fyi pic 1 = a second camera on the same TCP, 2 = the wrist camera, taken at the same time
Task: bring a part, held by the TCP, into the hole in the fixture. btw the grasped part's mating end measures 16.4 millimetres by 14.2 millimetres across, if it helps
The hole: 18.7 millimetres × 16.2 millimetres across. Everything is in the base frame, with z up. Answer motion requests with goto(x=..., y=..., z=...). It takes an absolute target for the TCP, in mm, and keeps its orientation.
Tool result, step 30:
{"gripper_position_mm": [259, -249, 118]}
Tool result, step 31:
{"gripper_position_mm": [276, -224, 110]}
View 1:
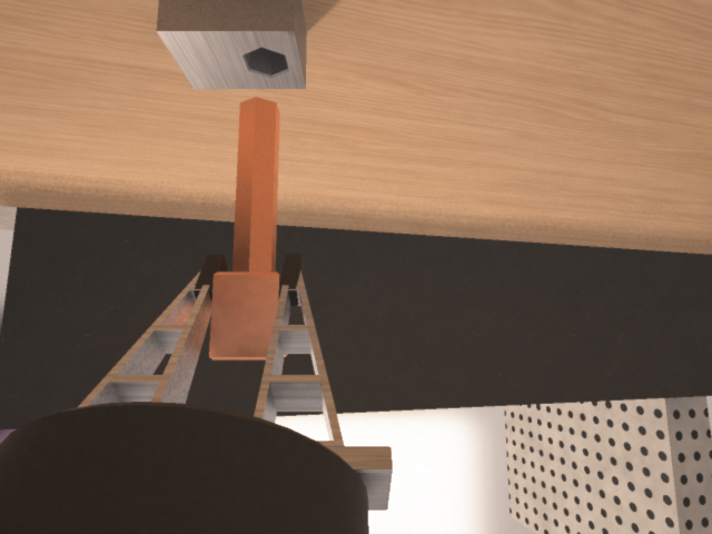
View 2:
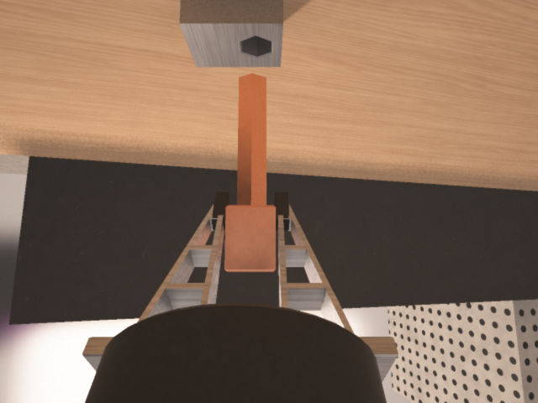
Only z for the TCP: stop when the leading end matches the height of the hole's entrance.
goto(x=276, y=-224, z=90)

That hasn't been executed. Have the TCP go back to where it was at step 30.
goto(x=259, y=-249, z=118)
